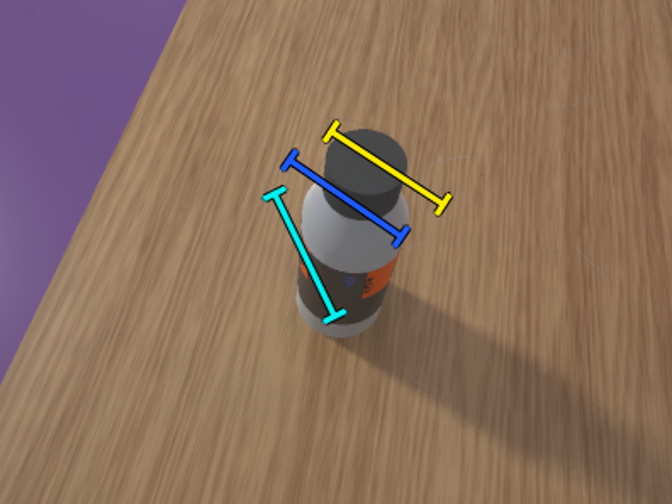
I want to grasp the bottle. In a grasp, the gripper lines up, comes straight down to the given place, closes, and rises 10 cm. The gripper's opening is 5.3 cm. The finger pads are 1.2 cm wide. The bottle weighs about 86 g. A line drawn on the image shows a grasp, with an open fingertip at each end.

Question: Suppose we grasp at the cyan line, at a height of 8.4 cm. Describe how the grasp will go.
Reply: The fingers miss it, and close on air.
